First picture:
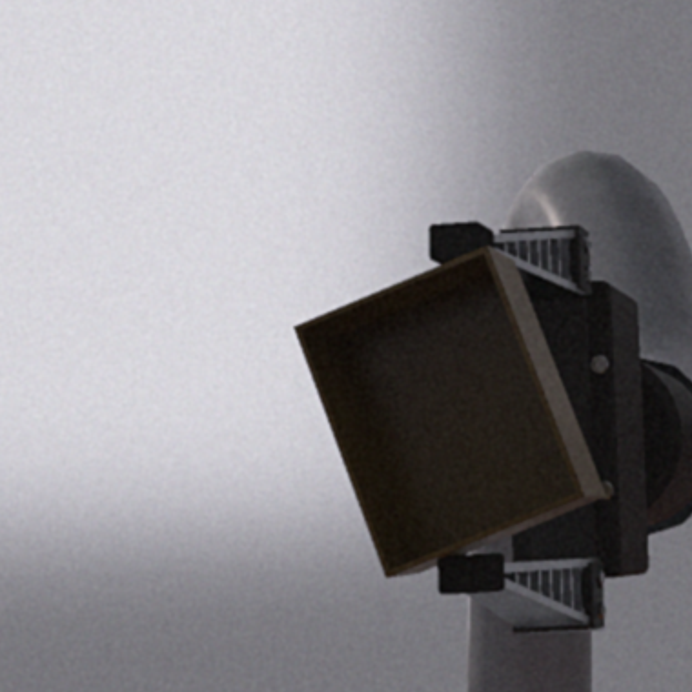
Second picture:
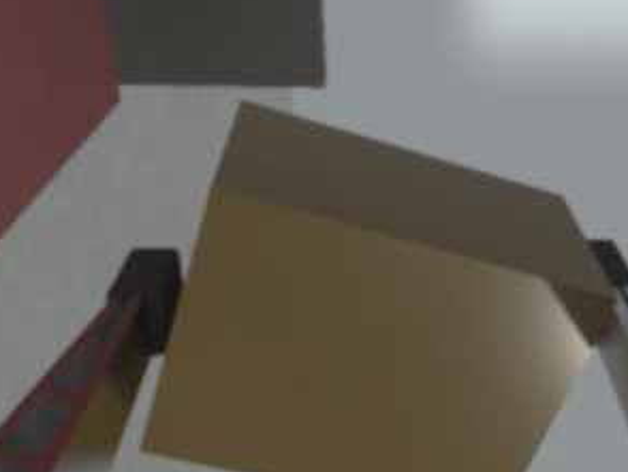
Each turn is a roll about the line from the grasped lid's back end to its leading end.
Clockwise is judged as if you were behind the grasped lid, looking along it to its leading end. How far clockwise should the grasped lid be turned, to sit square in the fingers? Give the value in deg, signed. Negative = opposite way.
-19
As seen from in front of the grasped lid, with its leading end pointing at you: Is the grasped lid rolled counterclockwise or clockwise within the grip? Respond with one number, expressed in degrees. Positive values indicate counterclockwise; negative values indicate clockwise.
19
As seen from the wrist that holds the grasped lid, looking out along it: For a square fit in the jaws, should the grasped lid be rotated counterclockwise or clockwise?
Counterclockwise
